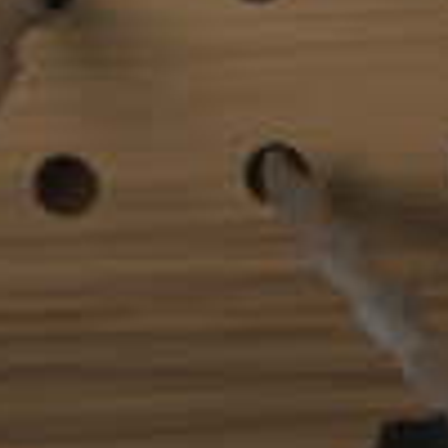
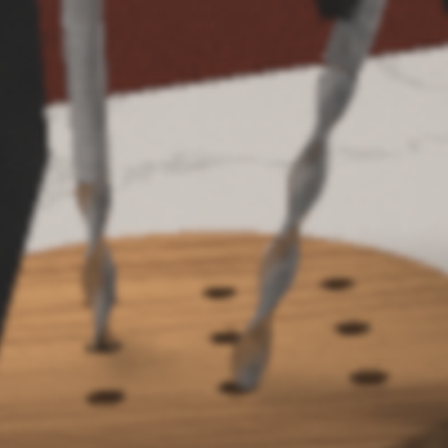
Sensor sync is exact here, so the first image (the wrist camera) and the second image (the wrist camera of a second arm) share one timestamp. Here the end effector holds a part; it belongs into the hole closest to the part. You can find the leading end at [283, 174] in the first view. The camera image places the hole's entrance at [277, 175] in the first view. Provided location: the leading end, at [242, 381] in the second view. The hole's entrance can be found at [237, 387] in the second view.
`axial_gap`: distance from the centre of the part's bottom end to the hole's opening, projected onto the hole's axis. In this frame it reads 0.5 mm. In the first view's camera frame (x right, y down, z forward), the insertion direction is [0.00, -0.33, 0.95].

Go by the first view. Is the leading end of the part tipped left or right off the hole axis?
left
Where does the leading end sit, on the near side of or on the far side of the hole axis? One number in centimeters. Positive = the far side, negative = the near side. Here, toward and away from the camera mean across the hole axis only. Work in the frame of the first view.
-0.04
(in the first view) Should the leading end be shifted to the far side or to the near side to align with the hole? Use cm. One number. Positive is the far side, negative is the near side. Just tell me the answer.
+0.04
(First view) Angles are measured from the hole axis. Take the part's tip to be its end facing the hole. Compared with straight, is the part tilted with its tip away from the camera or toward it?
It's tilted with its tip away from the camera.
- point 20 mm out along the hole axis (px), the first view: [243, 290]
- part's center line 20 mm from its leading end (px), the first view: [366, 273]
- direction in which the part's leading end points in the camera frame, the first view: [-0.33, -0.28, 0.90]
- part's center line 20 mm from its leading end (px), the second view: [298, 205]
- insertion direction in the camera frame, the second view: [0.03, 0.97, 0.26]
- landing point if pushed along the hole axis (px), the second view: [242, 386]
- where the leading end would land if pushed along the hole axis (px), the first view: [284, 171]
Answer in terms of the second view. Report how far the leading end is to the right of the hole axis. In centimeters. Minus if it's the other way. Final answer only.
+0.05
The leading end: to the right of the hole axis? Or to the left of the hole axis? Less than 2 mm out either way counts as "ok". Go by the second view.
ok
